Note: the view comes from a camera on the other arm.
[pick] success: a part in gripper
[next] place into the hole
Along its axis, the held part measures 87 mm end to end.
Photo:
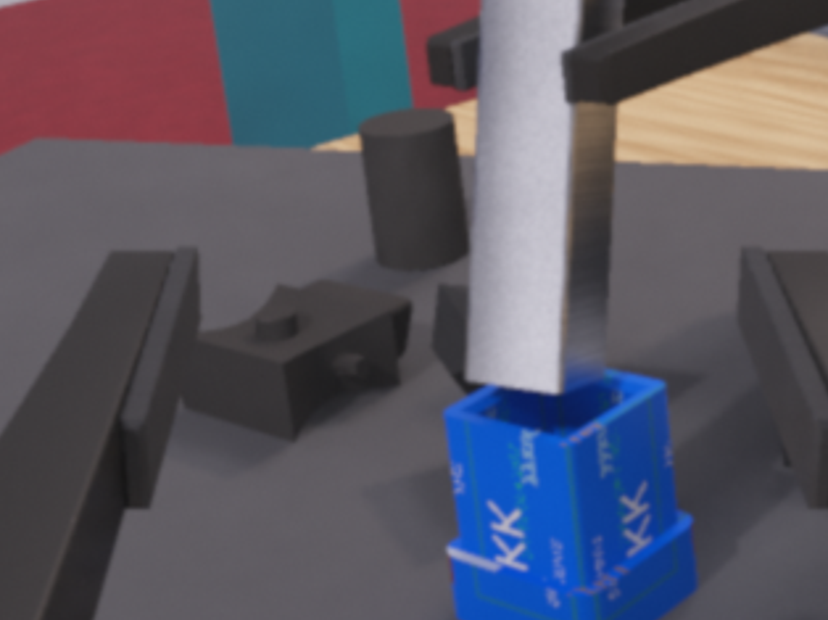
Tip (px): (535, 378)
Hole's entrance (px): (554, 398)
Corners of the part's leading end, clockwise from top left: (461, 379), (511, 364), (607, 377), (561, 393)
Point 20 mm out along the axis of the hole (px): (539, 262)
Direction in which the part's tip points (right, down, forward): [-0.04, 0.99, 0.10]
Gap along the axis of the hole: 0.0024 m
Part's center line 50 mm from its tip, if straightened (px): (495, 26)
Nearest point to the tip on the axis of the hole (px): (552, 382)
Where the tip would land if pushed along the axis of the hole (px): (537, 394)
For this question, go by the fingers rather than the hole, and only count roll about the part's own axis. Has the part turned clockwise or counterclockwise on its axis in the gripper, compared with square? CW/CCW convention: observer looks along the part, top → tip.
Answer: Counterclockwise
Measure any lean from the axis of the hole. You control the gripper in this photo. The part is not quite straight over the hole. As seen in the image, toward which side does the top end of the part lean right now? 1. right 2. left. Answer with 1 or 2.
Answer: 1
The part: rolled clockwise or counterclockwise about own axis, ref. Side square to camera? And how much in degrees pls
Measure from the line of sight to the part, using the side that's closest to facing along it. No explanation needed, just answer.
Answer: Clockwise, 25 deg
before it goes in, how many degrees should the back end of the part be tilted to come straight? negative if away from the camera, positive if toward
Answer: +13°
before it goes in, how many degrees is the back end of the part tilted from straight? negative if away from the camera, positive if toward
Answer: -13°
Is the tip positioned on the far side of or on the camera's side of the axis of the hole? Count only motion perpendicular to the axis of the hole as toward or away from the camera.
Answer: Far side
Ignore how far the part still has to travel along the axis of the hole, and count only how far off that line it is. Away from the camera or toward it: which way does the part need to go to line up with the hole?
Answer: toward
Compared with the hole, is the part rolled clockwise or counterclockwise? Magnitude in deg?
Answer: Counterclockwise, 14 deg
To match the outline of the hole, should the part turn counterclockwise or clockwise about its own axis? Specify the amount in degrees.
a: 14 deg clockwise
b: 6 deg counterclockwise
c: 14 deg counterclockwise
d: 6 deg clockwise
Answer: a
